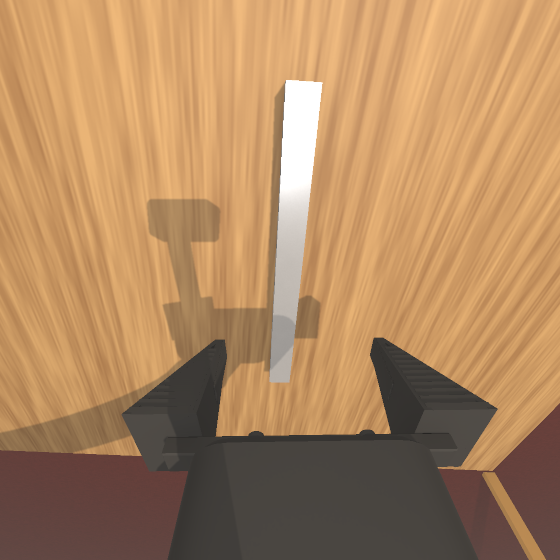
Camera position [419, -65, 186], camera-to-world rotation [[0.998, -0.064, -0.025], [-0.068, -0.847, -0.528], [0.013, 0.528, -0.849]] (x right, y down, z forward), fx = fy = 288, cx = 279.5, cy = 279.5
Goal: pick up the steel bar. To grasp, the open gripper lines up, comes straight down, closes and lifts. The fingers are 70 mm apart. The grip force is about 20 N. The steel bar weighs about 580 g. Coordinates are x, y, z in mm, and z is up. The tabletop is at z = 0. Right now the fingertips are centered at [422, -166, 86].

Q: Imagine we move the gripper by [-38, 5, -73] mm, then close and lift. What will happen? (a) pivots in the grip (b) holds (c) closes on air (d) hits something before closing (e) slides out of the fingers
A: d

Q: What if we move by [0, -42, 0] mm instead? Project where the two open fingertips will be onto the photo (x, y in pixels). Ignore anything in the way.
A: [238, 402] and [363, 401]

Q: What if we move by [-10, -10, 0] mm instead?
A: [208, 363] and [348, 361]

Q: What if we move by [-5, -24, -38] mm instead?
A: [232, 332] and [342, 331]

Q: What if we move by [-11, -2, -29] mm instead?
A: [215, 314] and [338, 313]

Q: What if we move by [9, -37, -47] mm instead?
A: [257, 335] and [359, 334]

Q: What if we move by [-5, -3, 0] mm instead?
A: [217, 353] and [361, 352]

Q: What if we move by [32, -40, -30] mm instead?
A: [292, 356] and [401, 354]
